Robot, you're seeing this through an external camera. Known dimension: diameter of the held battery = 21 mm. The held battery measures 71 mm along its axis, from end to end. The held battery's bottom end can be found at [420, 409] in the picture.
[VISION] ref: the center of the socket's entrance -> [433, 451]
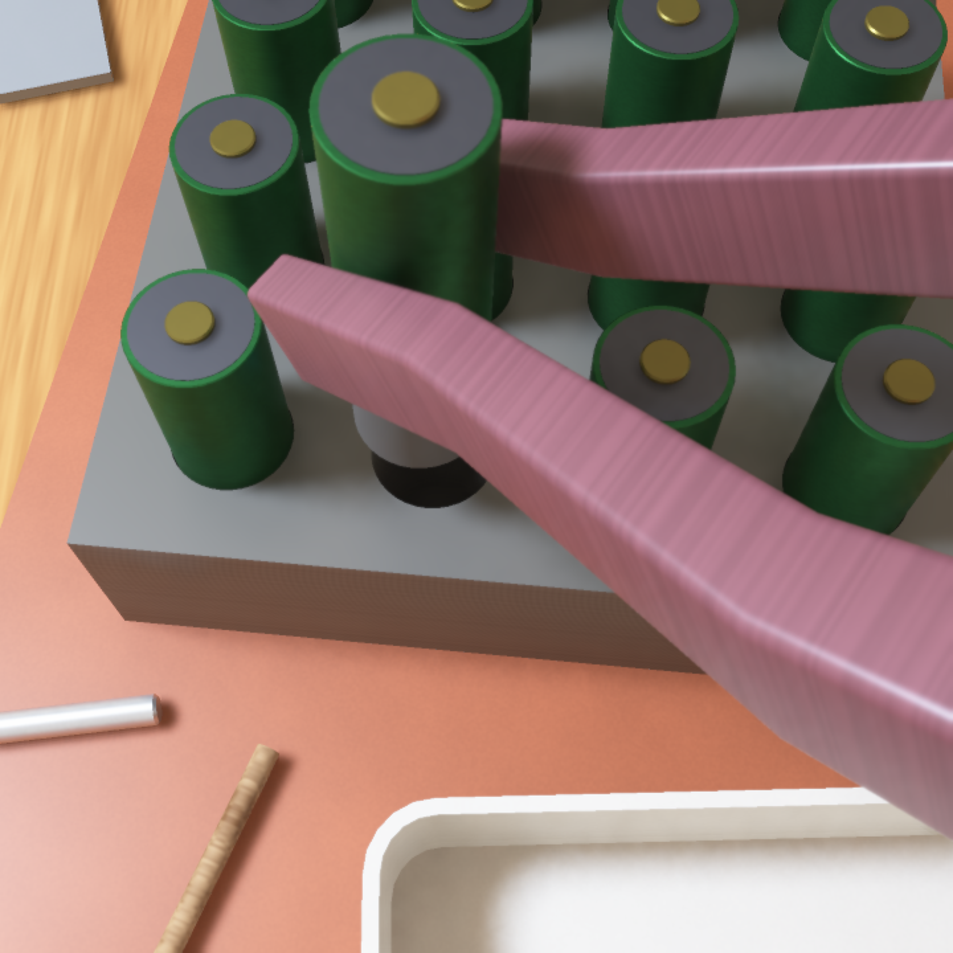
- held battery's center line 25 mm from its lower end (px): [416, 325]
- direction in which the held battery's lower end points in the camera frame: [-0.02, 0.42, 0.91]
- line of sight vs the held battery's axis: 28°
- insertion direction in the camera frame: [0.00, 0.44, 0.90]

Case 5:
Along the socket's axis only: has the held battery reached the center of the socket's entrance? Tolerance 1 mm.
no
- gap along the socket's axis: 17.9 mm
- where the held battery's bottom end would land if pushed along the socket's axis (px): [424, 460]

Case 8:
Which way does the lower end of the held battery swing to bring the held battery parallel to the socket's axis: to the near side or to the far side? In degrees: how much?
1° to the near side

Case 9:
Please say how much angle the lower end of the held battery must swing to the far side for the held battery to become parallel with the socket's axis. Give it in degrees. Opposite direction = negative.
-1

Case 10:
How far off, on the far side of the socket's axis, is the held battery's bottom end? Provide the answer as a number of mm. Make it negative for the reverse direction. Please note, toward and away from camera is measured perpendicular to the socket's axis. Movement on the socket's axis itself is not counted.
-1.6

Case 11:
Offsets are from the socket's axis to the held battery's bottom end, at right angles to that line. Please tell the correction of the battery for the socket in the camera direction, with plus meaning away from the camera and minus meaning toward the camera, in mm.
+1.6 mm
